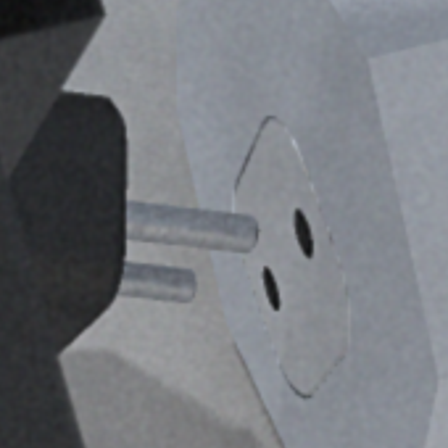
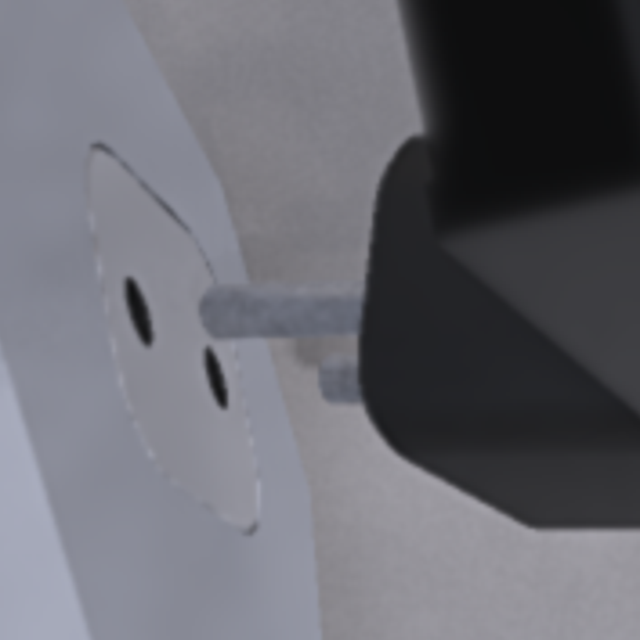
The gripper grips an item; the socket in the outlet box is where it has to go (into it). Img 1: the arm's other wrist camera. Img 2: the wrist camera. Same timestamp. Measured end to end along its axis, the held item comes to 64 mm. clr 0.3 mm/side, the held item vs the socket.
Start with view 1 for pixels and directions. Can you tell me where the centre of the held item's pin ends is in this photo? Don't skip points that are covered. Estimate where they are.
[221, 261]
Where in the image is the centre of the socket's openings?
[286, 262]
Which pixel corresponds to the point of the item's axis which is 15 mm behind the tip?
[98, 247]
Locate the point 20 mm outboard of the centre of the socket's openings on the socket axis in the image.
[122, 304]
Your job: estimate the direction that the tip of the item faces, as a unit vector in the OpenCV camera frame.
[0.98, 0.11, 0.18]
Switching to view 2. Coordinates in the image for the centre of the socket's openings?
[179, 346]
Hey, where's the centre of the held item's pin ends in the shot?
[271, 347]
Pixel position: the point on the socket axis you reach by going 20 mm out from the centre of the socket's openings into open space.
[417, 288]
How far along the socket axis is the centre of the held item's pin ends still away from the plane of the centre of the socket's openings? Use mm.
7.4 mm
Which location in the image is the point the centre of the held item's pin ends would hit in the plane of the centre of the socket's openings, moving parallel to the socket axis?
[183, 369]
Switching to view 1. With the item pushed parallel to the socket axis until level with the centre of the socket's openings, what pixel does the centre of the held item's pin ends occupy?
[281, 246]
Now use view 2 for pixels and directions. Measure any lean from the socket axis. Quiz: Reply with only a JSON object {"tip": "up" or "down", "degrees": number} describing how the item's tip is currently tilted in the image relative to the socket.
{"tip": "up", "degrees": 11}
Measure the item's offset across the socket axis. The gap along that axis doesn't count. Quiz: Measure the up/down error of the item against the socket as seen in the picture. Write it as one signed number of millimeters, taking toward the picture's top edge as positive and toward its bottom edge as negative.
-1.9 mm
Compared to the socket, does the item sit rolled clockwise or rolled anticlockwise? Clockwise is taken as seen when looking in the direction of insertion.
clockwise
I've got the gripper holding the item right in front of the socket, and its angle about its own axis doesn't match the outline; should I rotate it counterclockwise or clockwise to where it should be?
Rotate it 2° counterclockwise.
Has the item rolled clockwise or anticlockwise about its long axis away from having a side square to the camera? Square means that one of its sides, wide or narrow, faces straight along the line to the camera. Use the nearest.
clockwise
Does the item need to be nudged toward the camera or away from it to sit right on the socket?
Away from it
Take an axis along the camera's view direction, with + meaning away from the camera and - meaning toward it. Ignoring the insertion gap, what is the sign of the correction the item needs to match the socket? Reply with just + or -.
+
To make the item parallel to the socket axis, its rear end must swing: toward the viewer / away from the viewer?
away
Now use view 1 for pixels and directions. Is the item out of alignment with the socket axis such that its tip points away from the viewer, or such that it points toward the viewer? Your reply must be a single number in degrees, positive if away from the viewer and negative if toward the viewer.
8
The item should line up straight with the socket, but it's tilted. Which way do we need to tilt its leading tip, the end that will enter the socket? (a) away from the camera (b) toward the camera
b
